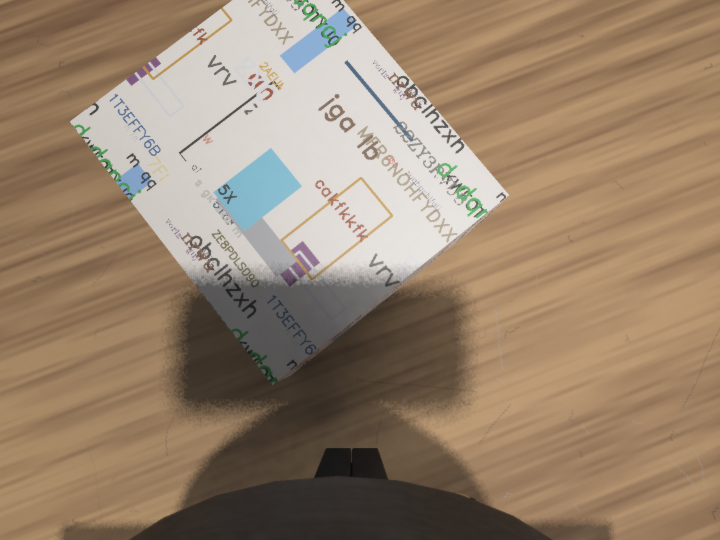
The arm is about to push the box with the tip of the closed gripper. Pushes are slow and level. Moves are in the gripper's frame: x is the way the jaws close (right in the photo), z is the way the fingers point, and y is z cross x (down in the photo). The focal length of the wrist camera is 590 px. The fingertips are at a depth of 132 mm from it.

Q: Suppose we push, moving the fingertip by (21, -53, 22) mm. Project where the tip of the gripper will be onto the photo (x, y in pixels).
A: (440, 212)

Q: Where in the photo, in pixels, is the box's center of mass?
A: (295, 176)

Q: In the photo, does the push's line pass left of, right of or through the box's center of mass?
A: Right of it

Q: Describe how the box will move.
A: It slides, and turns counterclockwise by about 15° (seen from above).

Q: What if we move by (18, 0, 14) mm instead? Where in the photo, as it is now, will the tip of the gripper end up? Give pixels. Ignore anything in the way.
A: (427, 432)
